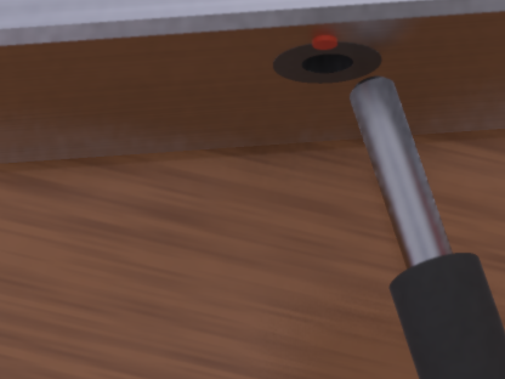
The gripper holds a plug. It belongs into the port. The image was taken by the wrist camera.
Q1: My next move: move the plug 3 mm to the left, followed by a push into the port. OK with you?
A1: Not yet. Swing the plug's rear end 13° to the left and 10° away from the viewer, pivoting on its tip. Then make that move, and slide it straight in.
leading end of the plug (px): (369, 85)
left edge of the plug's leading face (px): (354, 89)
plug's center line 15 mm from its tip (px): (423, 241)
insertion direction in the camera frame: [-0.07, -0.99, 0.10]
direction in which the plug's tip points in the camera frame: [-0.29, -0.92, 0.26]
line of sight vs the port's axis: 69°
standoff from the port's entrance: 2 mm
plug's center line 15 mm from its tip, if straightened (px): (382, 257)
